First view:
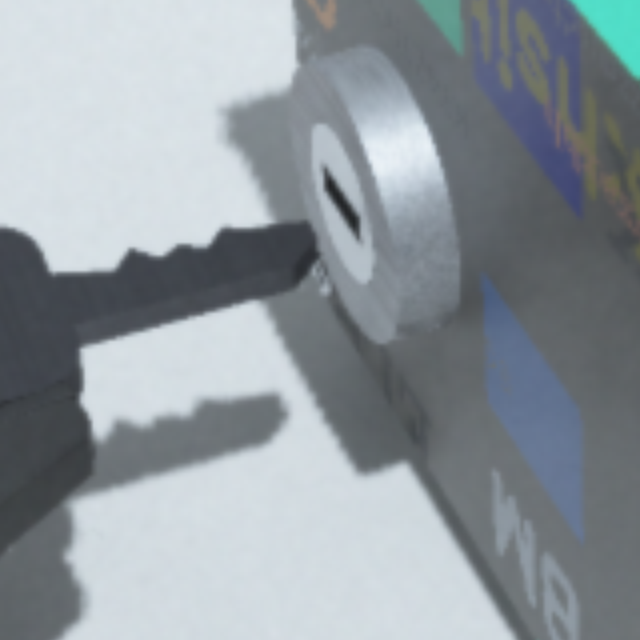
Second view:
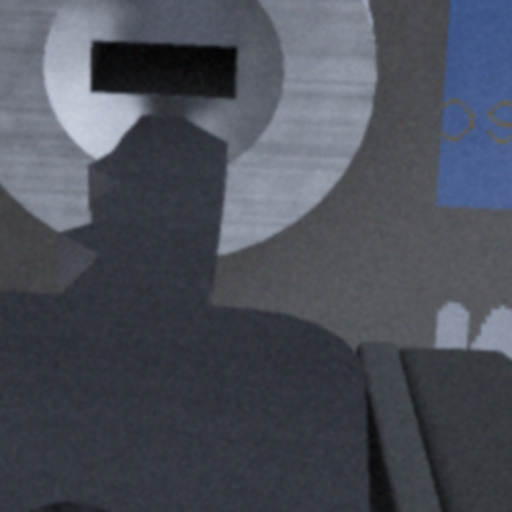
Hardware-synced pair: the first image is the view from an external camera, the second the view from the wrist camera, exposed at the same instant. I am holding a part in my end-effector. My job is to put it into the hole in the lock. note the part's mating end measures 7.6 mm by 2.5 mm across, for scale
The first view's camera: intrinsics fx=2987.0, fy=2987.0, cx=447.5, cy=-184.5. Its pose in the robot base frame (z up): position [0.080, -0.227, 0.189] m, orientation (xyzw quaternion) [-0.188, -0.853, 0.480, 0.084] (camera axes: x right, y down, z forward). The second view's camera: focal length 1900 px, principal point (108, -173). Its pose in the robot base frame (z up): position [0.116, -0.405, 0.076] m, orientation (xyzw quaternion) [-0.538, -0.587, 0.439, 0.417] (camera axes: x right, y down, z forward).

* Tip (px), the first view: (314, 240)
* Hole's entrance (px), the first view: (342, 203)
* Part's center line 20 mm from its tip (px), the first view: (78, 304)
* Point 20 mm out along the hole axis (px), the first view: (109, 273)
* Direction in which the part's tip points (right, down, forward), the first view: [0.93, -0.21, 0.29]
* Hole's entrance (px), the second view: (163, 69)
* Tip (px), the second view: (161, 136)
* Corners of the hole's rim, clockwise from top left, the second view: (90, 39), (238, 46), (236, 99), (89, 92)
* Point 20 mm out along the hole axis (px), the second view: (143, 237)
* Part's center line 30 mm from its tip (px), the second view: (96, 444)
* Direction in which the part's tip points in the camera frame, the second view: [0.11, -0.26, 0.96]
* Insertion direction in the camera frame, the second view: [0.07, -0.26, 0.96]
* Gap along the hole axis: 2.7 mm
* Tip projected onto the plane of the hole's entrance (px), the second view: (164, 116)
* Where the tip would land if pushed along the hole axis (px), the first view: (344, 231)

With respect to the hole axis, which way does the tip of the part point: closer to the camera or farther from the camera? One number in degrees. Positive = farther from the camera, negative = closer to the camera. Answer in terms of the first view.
-1

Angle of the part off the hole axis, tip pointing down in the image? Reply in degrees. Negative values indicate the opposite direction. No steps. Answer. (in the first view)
2

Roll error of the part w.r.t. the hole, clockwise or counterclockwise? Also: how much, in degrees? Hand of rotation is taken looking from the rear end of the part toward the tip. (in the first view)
0°

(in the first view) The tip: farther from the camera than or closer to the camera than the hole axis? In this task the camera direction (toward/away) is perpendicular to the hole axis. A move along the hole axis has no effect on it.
Farther

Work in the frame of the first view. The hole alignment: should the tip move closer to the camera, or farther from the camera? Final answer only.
Closer

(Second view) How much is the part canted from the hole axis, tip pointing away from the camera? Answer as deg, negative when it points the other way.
0

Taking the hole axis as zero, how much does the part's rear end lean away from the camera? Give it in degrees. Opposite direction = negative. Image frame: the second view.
0
